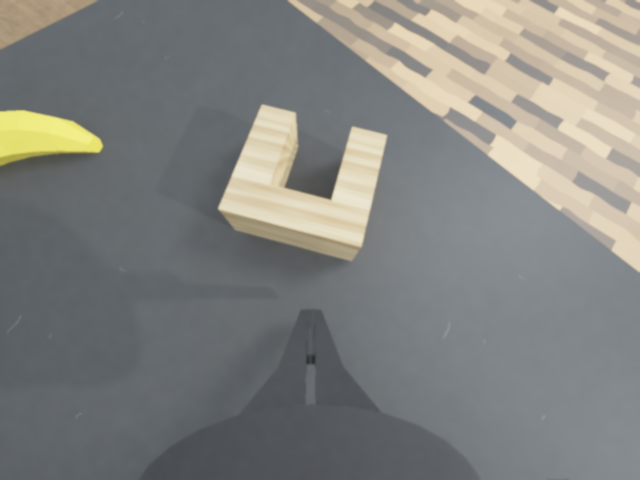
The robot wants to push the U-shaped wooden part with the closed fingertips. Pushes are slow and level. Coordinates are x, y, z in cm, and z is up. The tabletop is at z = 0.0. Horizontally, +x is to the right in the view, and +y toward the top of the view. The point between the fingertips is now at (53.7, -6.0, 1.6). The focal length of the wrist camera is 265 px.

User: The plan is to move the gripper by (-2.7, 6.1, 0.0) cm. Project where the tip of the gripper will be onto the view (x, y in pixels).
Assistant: (266, 204)

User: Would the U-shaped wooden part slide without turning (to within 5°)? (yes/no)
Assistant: no

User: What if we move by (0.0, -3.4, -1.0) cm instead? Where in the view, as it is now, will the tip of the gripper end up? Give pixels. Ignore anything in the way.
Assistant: (310, 381)

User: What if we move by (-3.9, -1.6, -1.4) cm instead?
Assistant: (239, 344)
